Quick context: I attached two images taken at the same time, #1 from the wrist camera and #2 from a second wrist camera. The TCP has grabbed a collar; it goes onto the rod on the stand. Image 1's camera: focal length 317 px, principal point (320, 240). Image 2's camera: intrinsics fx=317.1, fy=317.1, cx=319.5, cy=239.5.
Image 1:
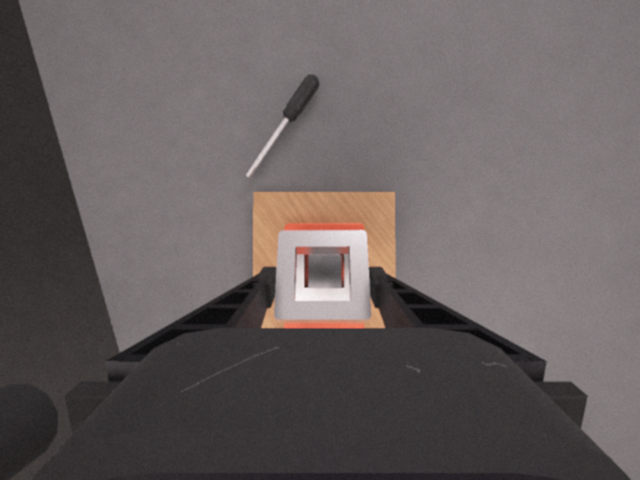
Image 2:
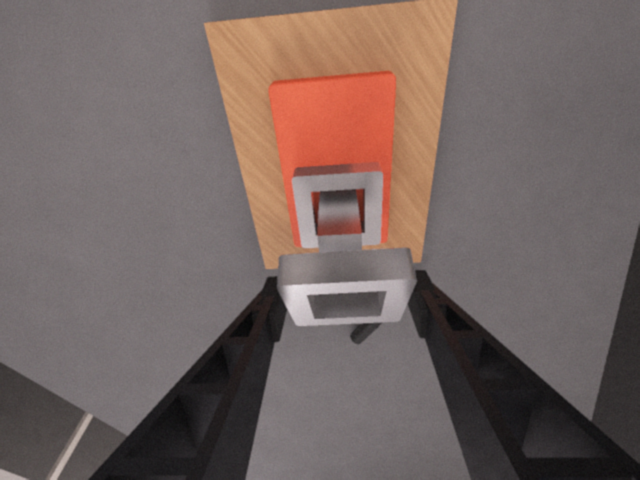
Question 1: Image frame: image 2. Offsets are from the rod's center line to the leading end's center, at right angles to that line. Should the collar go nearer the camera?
No
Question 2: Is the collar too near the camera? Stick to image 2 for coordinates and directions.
Yes
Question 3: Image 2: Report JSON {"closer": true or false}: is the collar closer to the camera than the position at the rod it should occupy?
{"closer": true}
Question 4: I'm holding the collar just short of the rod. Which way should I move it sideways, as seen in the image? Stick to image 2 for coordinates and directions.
Left.
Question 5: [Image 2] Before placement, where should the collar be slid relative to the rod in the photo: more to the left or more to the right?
It should be slid more to the left.
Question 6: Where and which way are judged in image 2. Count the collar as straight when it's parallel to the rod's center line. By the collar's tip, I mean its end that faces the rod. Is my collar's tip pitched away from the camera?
No.
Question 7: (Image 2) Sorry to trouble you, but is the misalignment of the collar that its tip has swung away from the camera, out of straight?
No
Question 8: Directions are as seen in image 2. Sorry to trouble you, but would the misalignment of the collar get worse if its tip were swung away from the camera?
No
